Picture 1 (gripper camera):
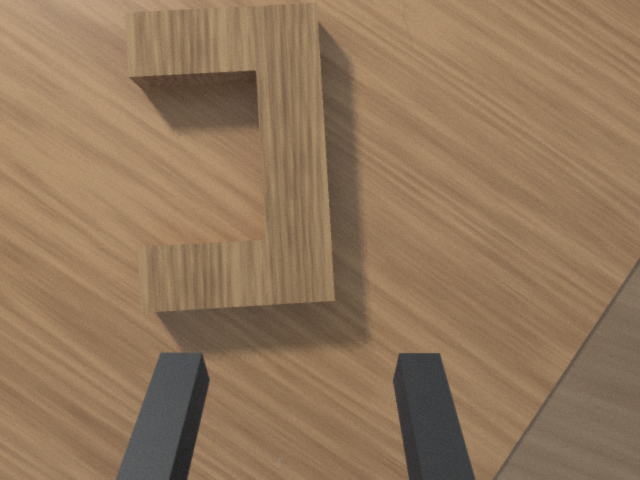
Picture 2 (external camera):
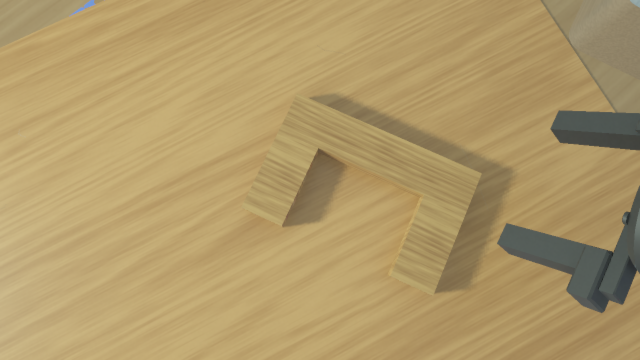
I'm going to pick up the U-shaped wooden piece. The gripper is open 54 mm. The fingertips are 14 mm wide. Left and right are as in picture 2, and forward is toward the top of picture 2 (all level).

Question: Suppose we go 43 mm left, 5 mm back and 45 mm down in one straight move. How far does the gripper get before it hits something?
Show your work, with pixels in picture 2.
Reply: Path of the gripper's tip: [534, 181] to [428, 202]
Height above the table: 74 mm to 29 mm
Nothing is in the way.
Answer: All the way
